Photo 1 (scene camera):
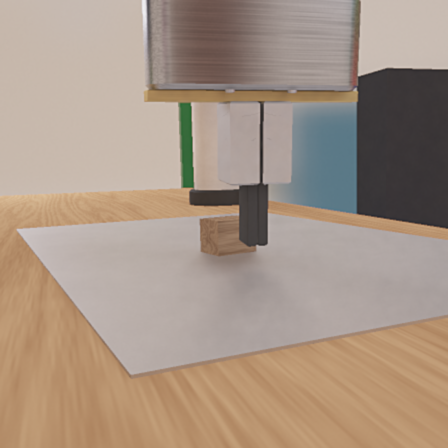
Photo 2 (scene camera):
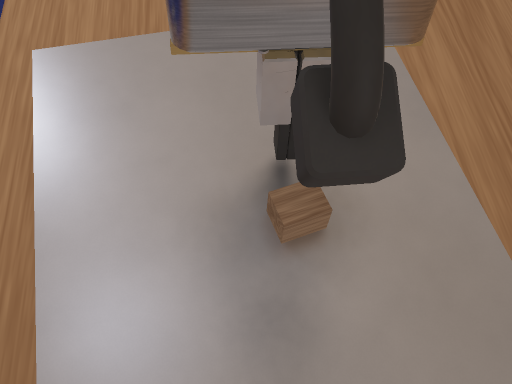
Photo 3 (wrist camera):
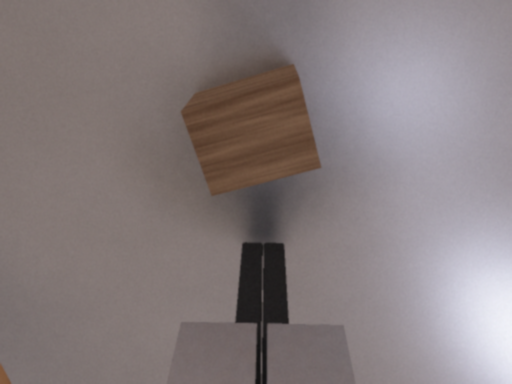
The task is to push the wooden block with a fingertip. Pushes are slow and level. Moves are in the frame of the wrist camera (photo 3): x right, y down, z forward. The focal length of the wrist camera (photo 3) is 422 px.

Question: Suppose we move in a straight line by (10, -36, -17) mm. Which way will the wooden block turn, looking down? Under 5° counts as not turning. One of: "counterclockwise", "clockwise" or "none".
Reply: counterclockwise

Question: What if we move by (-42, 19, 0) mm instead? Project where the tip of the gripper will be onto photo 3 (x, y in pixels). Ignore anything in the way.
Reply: (123, 327)
